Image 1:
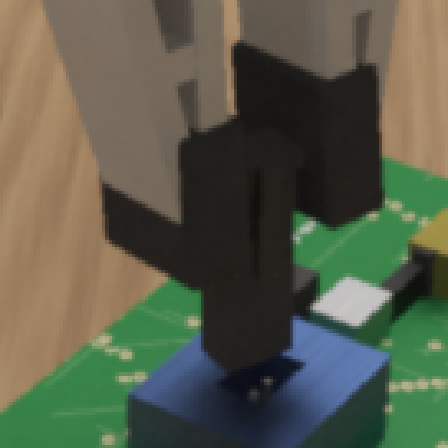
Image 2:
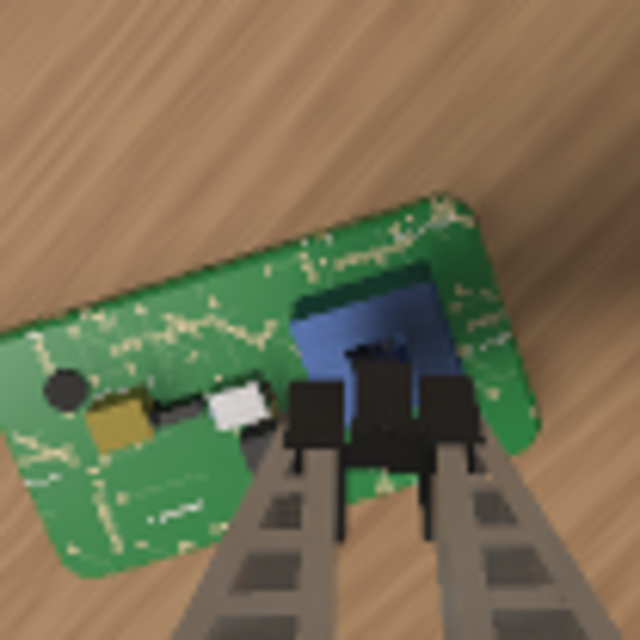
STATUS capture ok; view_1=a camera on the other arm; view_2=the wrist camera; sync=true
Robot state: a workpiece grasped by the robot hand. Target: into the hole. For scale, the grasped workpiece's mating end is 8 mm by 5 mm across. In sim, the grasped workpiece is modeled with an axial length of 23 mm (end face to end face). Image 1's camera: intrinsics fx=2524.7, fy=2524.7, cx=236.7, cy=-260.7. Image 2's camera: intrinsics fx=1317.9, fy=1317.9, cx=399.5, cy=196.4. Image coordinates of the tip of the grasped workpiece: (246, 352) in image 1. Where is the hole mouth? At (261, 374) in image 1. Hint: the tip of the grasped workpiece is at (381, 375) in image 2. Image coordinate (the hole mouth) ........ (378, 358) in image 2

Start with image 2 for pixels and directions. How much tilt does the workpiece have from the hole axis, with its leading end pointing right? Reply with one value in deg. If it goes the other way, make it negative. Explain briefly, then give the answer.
Leading end at (381, 375)
20 mm back along its center line: (382, 440)
If it were straight, that would be at (379, 437)
The difference has a component of 3.0 px right
At about 7.64 px/mm, that's 3.0 / 7.64 = 0.4 mm
Its rear end leans asin(0.4 / 20) = 1° that way, so its leading end points left
So: -1
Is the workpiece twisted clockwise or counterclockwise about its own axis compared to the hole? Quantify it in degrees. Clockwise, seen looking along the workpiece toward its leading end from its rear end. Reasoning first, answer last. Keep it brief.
Across its leading end, its midline runs from (354, 373) to (409, 377)
Matched to the hole, that would run from (355, 383) to (407, 367)
So it's rolled about 23° clockwise
So: Clockwise, 23°
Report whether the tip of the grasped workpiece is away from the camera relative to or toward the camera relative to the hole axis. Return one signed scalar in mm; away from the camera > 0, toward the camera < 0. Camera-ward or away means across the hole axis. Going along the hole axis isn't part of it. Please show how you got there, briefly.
Image 2: leading end at (381, 375), hole at (378, 358)
Image 1: leading end at (246, 352), hole at (261, 374)
Let g be the gap along the axis, d the offset away from image 2's camera, and s the offset to the right in image 2
s ≈ 0.6 mm
In image 2 it looks 2.4 mm out along the axis: 0.39 g + 0.92 d = 2.4
In image 1 it looks 2.1 mm out along the axis: 0.82 g + 0.44 d - 0.36 s = 2.1
Solving: g = 1.8 mm, d = 1.8 mm
So: 1.8
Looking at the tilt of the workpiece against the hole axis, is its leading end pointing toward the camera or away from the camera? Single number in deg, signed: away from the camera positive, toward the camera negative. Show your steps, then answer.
If it were straight, the workpiece would be seen about 24° from end-on
It's seen about 25° from end-on
Its rear end leans 25 - 24 = 1° away from the camera, so its leading end points toward the camera
So: -1
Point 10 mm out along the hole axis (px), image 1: (265, 290)
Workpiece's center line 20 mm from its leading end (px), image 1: (248, 179)
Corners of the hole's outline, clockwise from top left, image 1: (214, 385), (261, 344), (307, 363), (262, 404)
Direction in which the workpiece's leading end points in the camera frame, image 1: [-0.01, 0.94, 0.35]
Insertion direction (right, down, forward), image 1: [-0.04, 0.93, 0.36]
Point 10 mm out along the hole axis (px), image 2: (377, 386)
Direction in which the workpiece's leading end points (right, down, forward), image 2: [-0.02, -0.30, 0.95]
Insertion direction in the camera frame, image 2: [0.00, -0.28, 0.96]
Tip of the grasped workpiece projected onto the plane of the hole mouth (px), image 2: (381, 370)
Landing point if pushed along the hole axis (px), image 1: (246, 367)
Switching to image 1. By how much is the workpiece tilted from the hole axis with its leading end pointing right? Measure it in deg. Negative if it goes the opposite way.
2
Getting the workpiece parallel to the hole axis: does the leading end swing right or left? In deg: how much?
Left, 2°
